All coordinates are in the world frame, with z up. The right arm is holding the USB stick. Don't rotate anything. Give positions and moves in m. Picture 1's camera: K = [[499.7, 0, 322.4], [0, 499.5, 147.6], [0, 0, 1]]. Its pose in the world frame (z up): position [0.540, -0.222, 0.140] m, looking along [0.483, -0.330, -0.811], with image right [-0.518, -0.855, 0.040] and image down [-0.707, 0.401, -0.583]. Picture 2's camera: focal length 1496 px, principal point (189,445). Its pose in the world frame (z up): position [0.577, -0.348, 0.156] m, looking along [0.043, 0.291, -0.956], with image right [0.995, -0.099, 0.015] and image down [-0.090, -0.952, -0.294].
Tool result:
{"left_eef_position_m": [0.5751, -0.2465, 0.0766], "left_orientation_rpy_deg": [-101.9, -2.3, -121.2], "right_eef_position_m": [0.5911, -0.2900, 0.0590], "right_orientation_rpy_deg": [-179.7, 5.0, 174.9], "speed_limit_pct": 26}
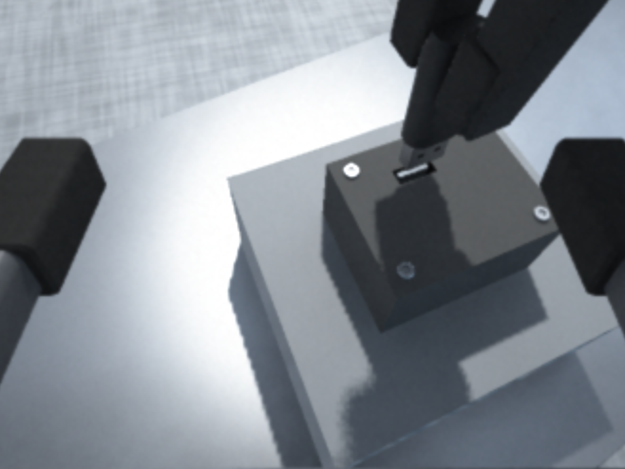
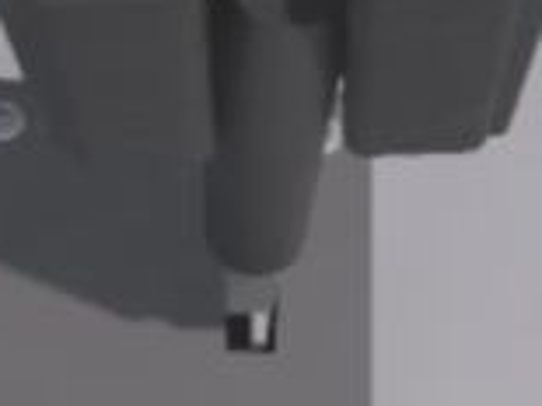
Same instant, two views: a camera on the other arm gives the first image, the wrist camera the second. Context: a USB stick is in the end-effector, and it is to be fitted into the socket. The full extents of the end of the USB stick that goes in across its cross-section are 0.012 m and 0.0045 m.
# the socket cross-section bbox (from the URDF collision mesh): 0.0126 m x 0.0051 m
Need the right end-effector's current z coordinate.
0.0590 m

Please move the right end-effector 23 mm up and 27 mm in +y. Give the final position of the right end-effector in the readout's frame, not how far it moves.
[0.5911, -0.2630, 0.0820]

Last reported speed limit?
26%
